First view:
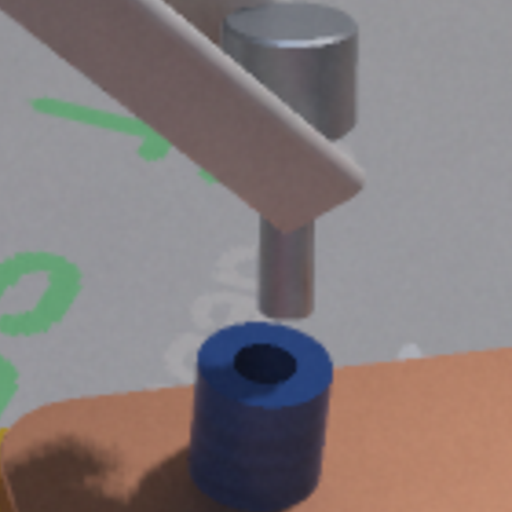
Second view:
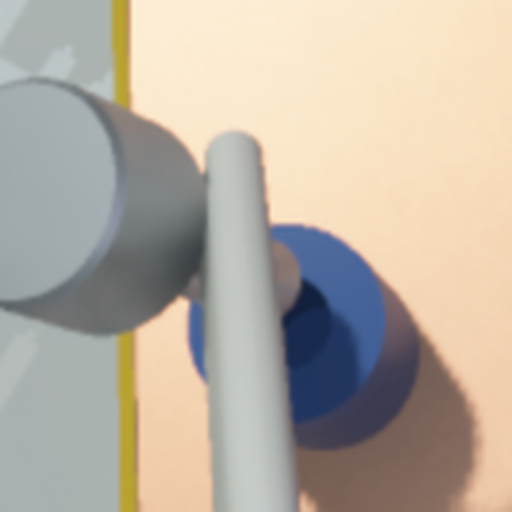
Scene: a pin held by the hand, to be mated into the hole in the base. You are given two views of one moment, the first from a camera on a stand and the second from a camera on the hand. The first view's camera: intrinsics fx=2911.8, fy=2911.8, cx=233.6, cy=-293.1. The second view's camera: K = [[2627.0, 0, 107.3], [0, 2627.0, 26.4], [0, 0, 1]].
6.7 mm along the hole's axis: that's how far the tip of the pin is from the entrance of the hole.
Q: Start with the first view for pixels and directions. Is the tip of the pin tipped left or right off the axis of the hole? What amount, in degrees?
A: 5.0° right

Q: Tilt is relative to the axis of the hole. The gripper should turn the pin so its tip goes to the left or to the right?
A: So the tip goes to the left.

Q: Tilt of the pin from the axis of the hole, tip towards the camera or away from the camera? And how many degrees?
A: 12.4° towards

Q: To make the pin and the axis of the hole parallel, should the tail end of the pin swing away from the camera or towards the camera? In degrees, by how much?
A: 12.4° towards

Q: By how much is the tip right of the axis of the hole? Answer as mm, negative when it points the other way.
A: 1.5
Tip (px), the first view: (285, 309)
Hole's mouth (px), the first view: (265, 363)
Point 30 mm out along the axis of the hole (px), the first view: (291, 119)
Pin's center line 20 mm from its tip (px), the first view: (288, 125)
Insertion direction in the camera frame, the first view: [-0.08, 0.91, 0.41]
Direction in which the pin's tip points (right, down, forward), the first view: [-0.01, 0.98, 0.20]
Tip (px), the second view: (262, 280)
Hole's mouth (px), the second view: (284, 322)
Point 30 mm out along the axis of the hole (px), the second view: (170, 231)
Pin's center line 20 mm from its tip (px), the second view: (115, 226)
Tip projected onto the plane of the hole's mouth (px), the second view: (284, 299)
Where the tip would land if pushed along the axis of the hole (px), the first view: (280, 362)

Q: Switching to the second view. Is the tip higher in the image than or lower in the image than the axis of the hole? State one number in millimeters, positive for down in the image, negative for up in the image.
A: -1.6

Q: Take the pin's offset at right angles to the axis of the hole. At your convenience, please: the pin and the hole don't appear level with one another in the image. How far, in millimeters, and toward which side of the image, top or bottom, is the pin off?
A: Toward the top, 1.6 mm
